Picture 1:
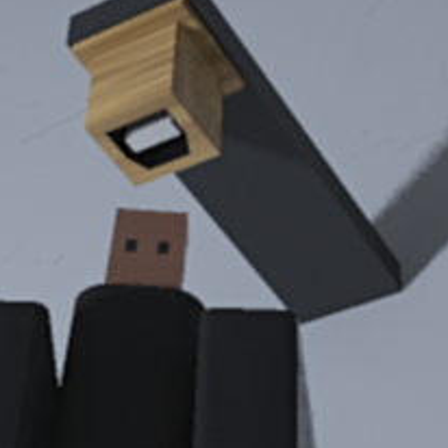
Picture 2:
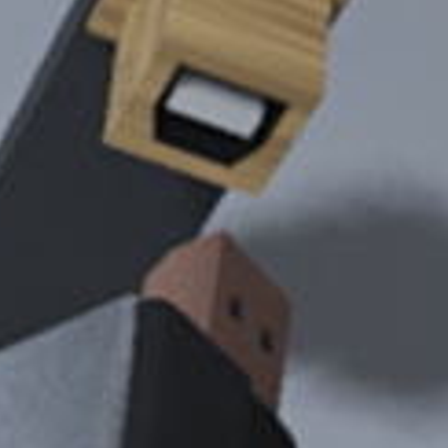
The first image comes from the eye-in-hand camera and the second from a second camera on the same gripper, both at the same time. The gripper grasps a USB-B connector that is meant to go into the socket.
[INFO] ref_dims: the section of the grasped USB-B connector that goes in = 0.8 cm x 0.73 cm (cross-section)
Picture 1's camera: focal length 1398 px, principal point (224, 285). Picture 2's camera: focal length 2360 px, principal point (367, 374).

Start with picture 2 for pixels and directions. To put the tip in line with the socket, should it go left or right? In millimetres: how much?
Left, 1 mm
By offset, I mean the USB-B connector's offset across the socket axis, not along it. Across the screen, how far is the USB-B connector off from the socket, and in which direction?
1 mm to the right
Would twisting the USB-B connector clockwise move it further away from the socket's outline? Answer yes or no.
Yes
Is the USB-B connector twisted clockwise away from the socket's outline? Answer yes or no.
Yes
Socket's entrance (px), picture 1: (152, 141)
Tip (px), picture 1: (153, 230)
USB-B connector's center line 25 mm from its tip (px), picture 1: (127, 411)
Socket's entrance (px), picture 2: (213, 119)
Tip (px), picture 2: (214, 282)
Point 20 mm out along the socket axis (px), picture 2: (192, 329)
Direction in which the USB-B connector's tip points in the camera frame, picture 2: [0.06, -0.74, 0.67]
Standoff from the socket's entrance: 15 mm
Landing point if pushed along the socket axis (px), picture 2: (229, 125)
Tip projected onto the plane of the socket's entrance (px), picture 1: (161, 138)
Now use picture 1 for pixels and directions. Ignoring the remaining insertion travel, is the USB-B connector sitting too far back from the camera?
No.
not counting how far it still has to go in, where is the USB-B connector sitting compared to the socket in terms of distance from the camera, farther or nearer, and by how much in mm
nearer, 1 mm
